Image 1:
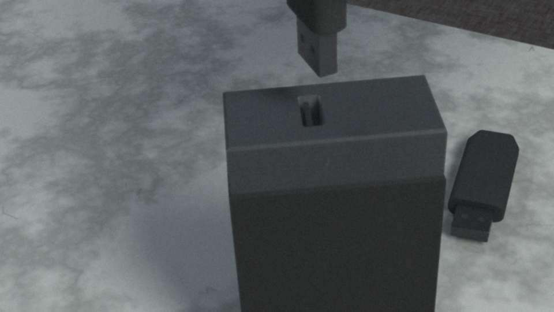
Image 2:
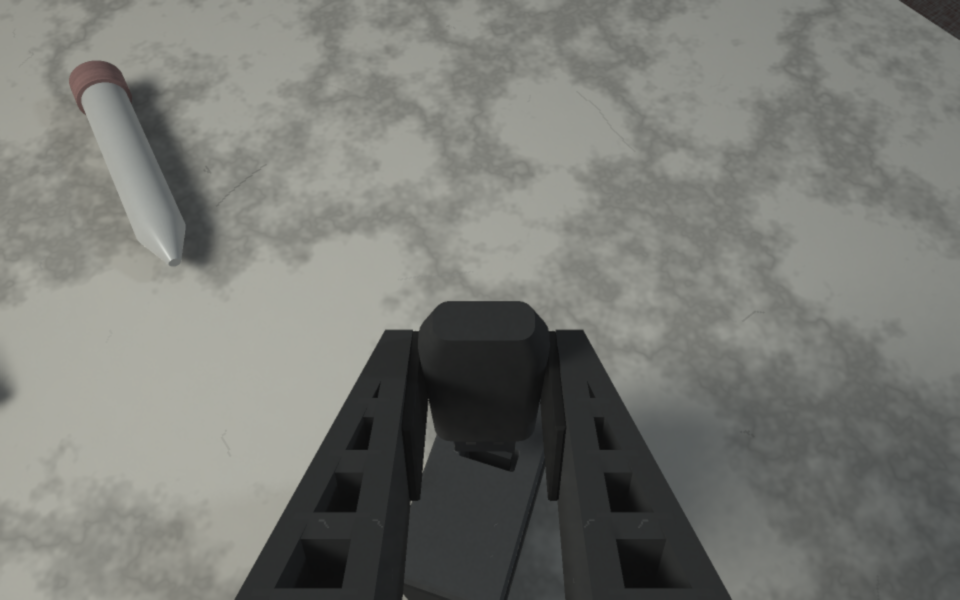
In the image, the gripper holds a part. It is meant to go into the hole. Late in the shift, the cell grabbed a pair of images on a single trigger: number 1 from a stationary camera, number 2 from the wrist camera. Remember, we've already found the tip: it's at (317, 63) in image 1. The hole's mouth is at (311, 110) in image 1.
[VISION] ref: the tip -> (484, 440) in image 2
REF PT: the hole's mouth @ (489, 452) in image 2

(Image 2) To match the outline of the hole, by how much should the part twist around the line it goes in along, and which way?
Clockwise, 18°.

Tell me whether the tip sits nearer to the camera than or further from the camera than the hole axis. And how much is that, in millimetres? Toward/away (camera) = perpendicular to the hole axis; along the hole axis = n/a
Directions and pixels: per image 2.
1.4 mm nearer

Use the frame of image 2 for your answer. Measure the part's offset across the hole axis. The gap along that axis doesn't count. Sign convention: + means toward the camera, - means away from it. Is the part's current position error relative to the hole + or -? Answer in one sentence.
The error is +.

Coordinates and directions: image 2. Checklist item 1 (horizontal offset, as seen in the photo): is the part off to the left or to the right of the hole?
Left
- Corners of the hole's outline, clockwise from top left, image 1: (297, 96), (319, 94), (325, 125), (303, 127)
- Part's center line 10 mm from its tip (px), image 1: (316, 24)
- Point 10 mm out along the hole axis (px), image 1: (310, 74)
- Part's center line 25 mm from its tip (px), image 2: (484, 396)
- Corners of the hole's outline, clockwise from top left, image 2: (465, 432), (520, 450), (513, 473), (457, 455)
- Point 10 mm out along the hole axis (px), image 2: (489, 438)
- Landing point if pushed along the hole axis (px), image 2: (484, 458)
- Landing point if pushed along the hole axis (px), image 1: (318, 110)
